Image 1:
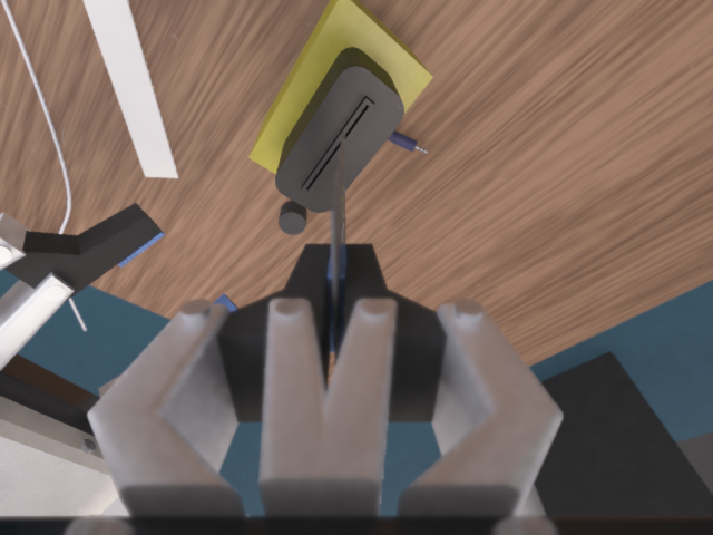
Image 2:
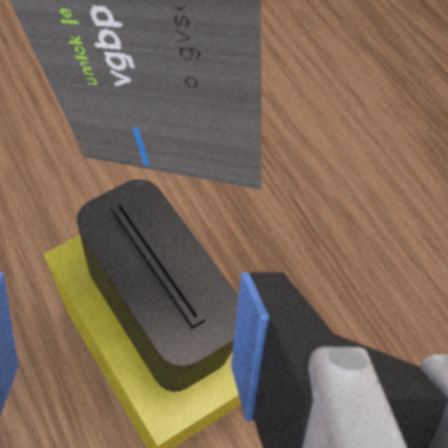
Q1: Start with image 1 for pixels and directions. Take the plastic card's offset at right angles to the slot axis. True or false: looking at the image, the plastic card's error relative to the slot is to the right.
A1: True

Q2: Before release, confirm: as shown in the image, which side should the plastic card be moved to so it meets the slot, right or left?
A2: Left

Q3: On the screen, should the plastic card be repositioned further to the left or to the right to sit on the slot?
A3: It should be repositioned further to the left.

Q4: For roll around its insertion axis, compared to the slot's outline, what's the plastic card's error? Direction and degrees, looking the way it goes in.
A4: Counterclockwise 36°

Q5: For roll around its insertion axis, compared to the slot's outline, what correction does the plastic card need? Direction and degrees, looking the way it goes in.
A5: Clockwise 36°

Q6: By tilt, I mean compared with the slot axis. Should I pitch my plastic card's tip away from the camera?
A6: No.

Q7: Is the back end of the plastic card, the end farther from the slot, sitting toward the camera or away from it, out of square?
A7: Toward the camera

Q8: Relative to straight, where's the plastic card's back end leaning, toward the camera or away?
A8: It's leaning toward the camera.

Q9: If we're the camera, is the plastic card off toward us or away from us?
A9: away from us

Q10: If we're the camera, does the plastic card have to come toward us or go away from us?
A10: toward us

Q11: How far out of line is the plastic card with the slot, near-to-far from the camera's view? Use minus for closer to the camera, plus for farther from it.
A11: +1.0 mm

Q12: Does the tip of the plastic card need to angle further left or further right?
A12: Further left
